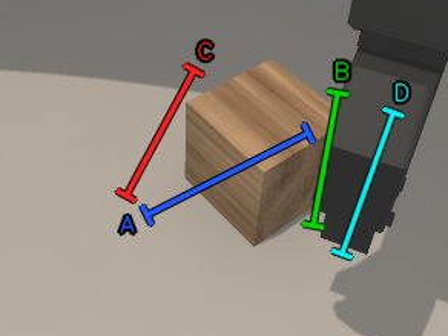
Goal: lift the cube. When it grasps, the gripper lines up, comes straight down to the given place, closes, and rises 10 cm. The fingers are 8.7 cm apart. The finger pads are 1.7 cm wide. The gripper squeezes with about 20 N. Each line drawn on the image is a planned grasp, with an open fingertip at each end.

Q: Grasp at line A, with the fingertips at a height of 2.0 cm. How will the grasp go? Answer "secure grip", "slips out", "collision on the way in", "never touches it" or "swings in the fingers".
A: secure grip
